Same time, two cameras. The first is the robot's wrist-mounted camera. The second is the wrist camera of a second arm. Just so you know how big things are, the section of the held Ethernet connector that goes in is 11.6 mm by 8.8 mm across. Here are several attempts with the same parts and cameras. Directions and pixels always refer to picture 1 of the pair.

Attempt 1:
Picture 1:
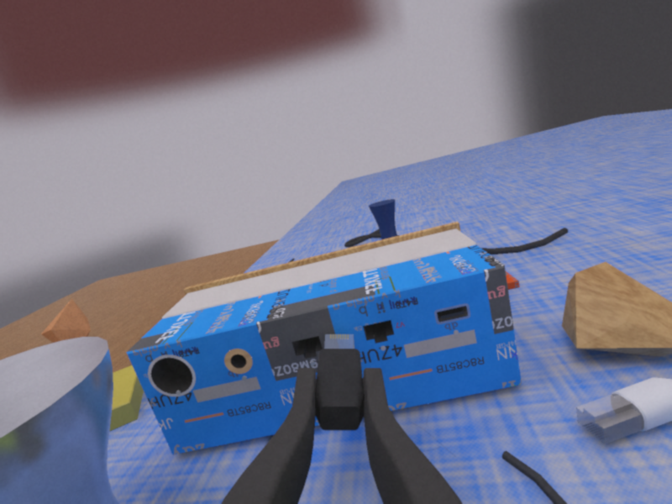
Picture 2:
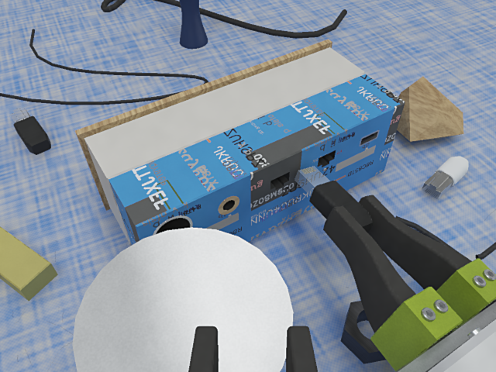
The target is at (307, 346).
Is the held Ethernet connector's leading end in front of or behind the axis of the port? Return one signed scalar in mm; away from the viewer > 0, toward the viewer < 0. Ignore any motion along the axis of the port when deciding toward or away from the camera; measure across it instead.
-5
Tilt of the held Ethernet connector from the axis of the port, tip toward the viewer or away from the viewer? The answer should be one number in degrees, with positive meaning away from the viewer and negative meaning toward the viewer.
0
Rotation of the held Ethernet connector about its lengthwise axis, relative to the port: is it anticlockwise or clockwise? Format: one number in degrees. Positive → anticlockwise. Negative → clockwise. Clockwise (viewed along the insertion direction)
-14
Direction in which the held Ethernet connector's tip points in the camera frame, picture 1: [0.01, -0.28, 0.96]

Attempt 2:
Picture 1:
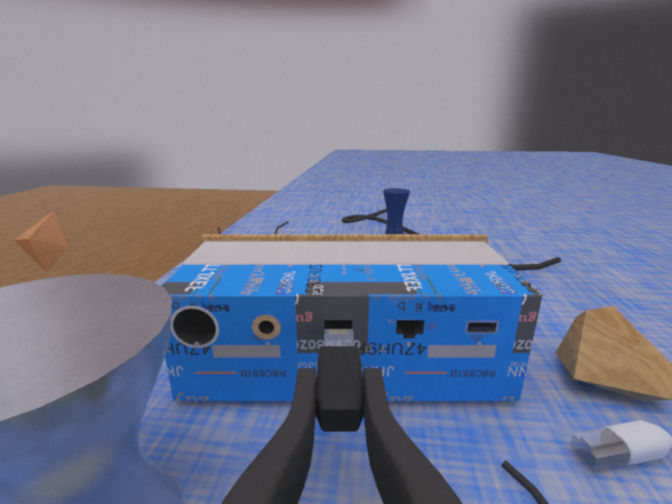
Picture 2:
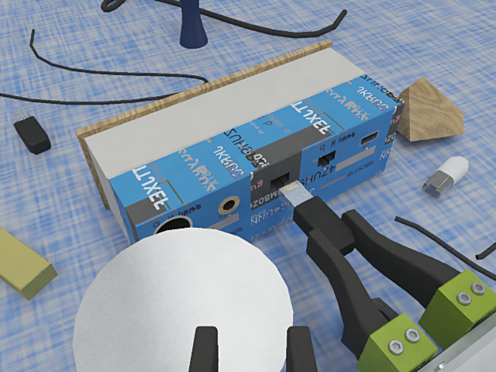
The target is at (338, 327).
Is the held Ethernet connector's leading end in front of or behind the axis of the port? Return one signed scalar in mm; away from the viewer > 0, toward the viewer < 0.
0
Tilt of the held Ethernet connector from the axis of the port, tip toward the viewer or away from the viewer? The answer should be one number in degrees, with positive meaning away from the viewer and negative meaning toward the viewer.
0
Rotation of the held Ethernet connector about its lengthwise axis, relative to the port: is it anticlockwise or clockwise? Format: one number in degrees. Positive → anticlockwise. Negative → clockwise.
0
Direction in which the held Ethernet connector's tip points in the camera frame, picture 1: [0.00, -0.35, 0.94]
